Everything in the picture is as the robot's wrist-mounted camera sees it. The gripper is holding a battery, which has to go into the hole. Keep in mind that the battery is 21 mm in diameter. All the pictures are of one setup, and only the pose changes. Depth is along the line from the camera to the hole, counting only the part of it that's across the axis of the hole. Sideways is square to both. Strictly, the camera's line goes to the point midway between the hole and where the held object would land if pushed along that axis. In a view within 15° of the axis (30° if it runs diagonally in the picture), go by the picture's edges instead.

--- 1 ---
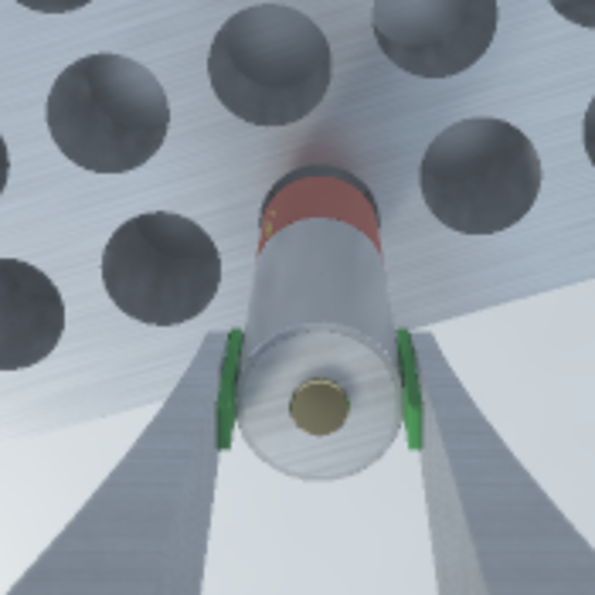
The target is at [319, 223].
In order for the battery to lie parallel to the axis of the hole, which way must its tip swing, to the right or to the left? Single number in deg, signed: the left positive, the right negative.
0
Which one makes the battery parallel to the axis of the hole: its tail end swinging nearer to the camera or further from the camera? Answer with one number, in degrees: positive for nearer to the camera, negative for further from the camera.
0
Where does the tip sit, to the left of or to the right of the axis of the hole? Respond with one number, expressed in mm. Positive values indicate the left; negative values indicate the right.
0.0
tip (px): [319, 231]

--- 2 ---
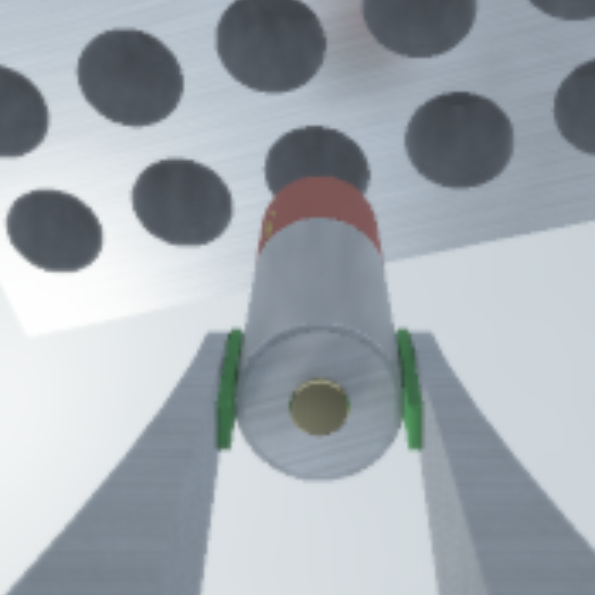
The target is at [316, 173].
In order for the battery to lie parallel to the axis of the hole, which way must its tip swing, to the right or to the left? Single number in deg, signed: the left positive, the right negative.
-3
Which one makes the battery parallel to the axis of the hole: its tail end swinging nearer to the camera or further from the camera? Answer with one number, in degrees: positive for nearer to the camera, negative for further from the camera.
-16
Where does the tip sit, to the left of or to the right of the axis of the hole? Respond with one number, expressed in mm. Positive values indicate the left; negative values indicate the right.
-2.9
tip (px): [319, 231]

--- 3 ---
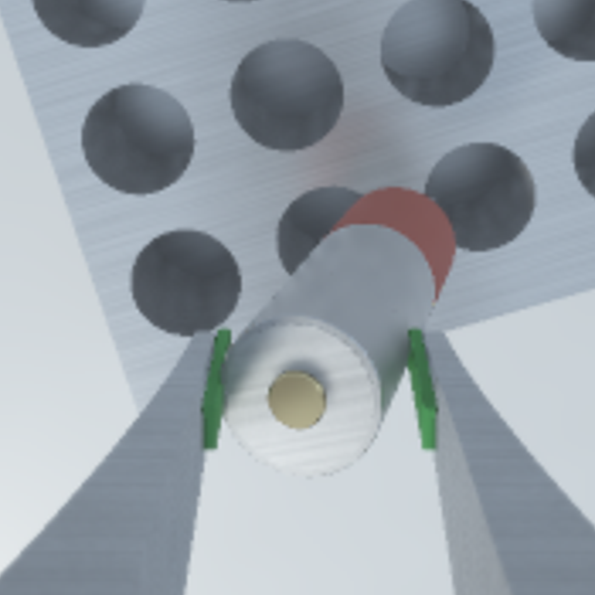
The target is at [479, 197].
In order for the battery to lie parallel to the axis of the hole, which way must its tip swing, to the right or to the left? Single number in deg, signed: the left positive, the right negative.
13
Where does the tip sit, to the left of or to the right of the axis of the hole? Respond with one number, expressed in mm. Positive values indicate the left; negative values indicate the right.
17.7
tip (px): [397, 243]

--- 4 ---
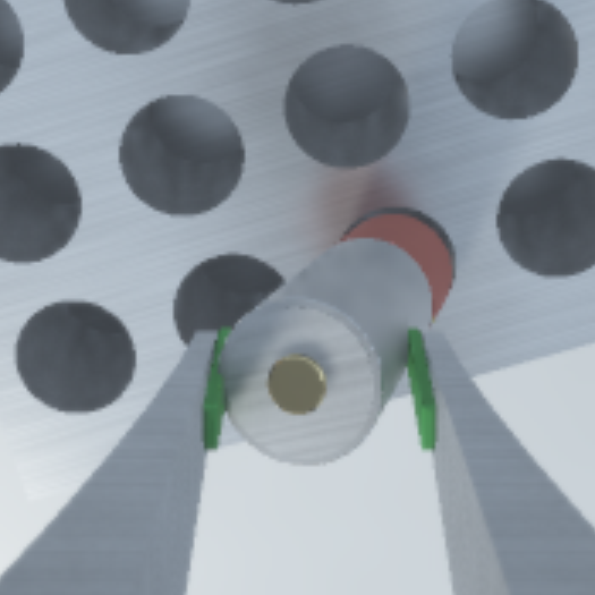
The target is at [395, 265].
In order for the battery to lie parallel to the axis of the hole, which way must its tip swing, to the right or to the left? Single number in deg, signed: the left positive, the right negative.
11
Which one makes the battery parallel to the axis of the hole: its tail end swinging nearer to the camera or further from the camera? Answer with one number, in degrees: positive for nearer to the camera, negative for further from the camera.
-10
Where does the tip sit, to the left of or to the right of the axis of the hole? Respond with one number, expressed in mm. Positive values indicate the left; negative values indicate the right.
0.3
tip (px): [394, 271]

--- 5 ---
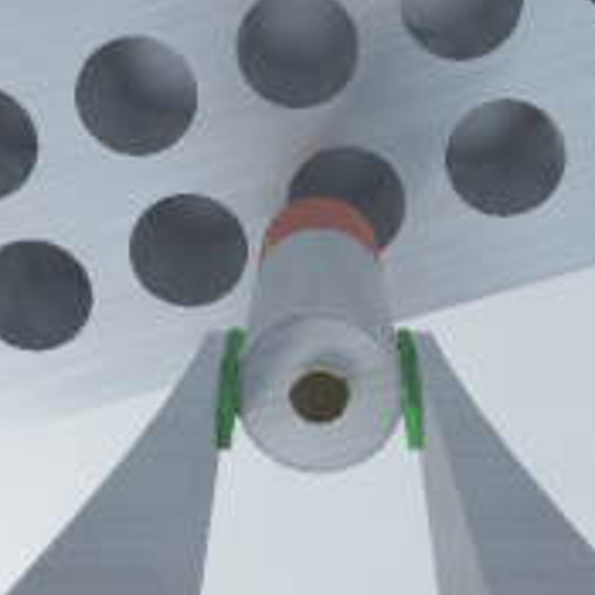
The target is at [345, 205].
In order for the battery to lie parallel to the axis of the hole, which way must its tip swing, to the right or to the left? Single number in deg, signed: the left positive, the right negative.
0
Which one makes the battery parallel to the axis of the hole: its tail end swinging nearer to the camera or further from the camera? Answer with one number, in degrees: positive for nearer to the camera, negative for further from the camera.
-4
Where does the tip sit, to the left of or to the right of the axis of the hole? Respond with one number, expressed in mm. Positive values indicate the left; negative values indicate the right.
5.2
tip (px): [319, 253]

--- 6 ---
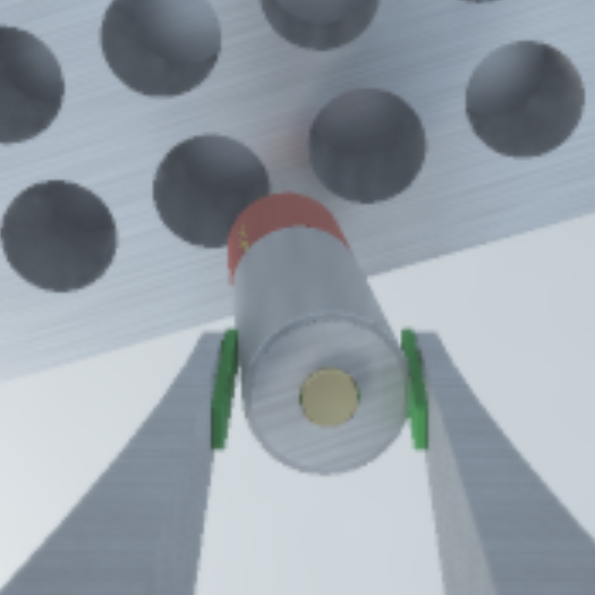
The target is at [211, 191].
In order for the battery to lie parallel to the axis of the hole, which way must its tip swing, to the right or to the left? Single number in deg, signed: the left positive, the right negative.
-5
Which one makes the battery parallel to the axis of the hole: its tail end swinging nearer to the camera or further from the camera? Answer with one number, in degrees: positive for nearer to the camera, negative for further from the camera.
-5
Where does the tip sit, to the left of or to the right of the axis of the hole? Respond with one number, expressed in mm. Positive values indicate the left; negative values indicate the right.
-15.5
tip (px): [285, 249]
